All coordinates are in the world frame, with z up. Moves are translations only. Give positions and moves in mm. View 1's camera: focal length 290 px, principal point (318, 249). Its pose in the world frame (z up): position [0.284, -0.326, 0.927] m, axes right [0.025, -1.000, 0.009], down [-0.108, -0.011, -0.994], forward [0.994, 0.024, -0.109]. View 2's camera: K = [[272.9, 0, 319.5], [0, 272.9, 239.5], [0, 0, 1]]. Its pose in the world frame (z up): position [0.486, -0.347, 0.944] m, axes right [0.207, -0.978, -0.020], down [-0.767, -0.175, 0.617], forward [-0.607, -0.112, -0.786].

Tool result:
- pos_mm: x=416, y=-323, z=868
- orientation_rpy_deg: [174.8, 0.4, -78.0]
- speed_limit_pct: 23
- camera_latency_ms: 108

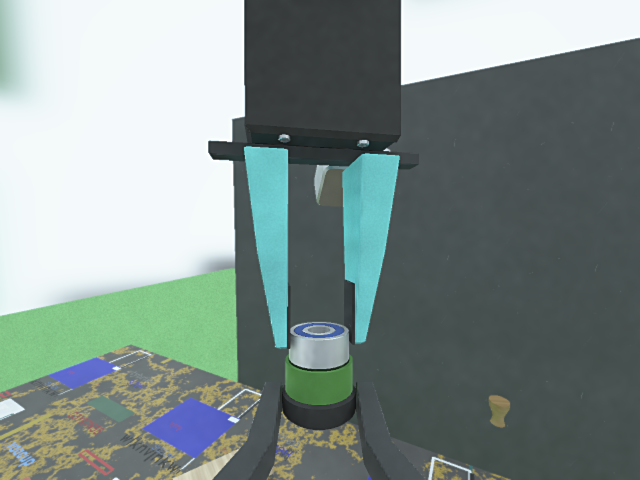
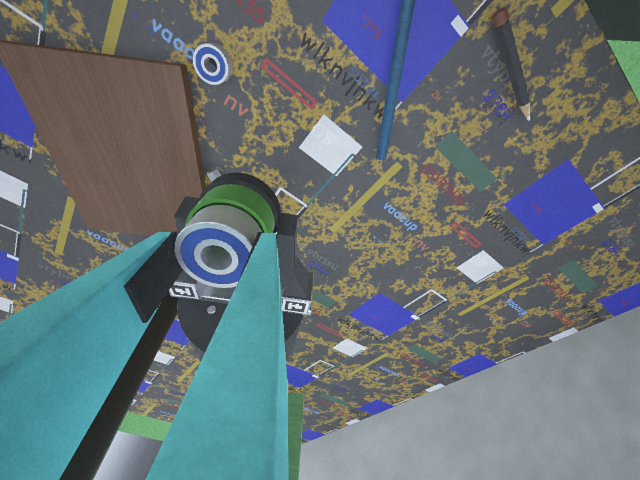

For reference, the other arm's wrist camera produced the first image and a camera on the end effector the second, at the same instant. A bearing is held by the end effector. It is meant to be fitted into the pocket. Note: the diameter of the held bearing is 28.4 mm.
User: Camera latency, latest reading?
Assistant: 108 ms
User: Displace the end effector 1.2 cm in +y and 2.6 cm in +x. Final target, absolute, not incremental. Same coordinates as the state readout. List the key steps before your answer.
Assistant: Now at x=416, y=-323, z=868
Move by x=26, y=12, z=0
x: 416 + 26 = 442
y: -323 + 12 = -311
z: 868 + 0 = 868
So: x=442, y=-311, z=868
